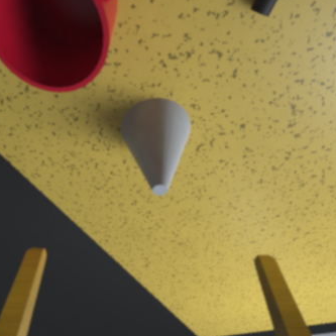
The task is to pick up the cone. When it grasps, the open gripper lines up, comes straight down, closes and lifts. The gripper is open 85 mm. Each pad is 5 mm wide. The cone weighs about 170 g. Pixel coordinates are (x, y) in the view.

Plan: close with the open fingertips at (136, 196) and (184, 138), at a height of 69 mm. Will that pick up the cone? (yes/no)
yes
